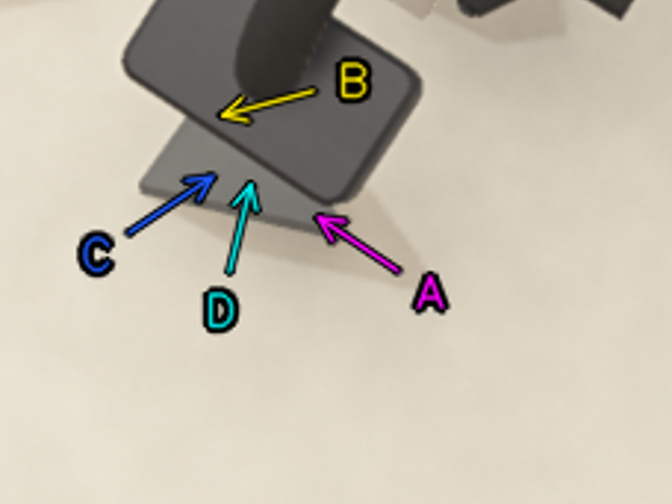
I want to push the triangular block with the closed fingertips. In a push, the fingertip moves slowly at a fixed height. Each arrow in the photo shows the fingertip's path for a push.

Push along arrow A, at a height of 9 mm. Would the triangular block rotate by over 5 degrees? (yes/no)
no

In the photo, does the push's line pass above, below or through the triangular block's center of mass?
Through it

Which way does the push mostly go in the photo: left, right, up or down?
left

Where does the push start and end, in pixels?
From [397, 270] to [319, 218]
